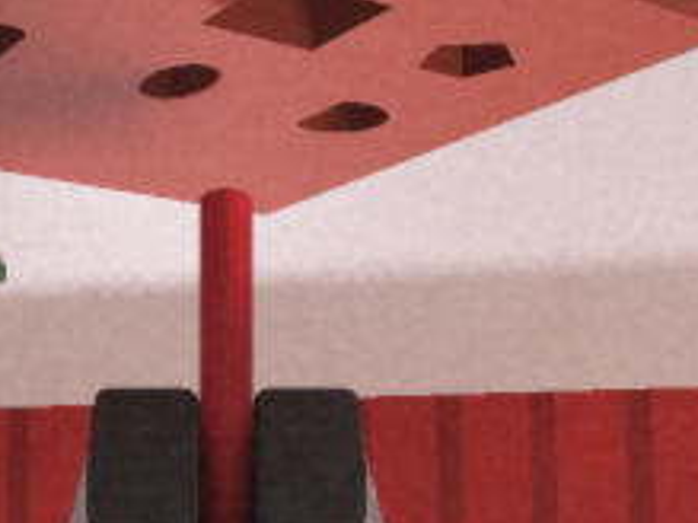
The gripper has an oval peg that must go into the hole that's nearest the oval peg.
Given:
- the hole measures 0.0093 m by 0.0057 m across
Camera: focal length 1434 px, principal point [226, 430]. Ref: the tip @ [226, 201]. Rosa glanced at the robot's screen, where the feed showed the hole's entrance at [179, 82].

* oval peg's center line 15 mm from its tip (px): [226, 378]
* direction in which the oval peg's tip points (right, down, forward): [0.00, -0.99, 0.11]
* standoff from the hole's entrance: 11.1 mm
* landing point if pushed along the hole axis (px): [226, 73]
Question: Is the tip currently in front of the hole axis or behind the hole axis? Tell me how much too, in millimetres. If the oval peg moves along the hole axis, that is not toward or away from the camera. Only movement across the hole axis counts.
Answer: 2.3 mm in front
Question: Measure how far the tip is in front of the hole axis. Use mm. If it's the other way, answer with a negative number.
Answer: 2.3
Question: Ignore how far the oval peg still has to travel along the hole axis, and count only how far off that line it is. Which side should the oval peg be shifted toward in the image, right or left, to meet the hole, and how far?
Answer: Left, 4.0 mm
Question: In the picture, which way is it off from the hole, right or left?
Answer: right
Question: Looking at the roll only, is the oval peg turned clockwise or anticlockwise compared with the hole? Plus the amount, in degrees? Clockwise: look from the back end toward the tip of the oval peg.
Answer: 33° anticlockwise
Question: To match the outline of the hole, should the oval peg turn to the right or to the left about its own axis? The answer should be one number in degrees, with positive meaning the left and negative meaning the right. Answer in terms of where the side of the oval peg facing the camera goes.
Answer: -33
